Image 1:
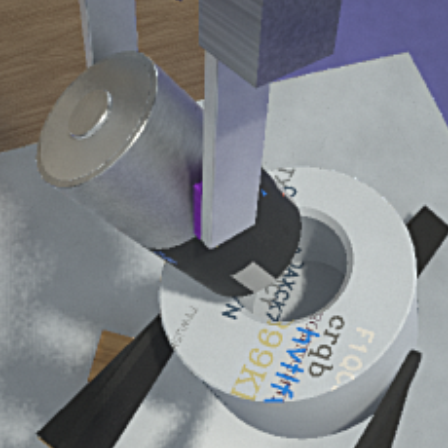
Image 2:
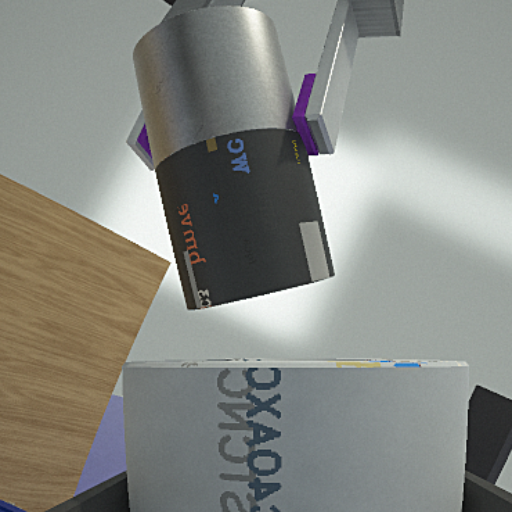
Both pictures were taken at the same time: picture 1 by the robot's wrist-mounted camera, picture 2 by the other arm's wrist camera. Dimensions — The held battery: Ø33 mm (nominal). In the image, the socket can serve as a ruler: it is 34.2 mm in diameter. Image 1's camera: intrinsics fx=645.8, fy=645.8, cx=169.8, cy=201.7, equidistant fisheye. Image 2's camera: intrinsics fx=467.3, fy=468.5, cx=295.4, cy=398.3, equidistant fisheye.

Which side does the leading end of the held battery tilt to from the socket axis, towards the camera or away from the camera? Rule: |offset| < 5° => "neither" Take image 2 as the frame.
away
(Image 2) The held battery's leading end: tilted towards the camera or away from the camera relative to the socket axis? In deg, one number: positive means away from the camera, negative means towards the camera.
10
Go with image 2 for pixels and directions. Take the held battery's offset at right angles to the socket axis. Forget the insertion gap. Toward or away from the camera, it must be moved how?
Away from the camera
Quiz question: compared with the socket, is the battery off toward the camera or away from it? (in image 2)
Toward it
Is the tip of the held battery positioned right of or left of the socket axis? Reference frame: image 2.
left
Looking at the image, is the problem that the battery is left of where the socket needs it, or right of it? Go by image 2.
It's left of it.
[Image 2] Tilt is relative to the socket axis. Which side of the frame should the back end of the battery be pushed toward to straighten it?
Right
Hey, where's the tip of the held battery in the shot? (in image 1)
(246, 239)
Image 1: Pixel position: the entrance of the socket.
(286, 263)
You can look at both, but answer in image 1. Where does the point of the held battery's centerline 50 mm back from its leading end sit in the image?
(126, 142)
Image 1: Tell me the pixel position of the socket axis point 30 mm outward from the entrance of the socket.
(262, 204)
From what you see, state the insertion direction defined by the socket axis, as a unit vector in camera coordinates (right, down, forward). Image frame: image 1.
[0.34, 0.55, 0.76]
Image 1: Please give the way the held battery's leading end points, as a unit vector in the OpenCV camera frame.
[0.59, 0.45, 0.67]
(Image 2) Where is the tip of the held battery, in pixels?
(261, 292)
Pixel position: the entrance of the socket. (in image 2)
(292, 359)
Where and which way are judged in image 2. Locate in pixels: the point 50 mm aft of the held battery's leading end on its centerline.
(213, 82)
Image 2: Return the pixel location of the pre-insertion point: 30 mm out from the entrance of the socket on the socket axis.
(292, 229)
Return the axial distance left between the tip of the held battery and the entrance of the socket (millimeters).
14.7 mm
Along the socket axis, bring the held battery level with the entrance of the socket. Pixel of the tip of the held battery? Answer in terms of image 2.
(261, 359)
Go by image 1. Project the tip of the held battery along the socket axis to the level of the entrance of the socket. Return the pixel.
(259, 265)
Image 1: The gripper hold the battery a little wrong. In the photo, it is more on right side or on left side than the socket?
Left side
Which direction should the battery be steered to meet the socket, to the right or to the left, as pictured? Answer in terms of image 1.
It should be steered to the right.
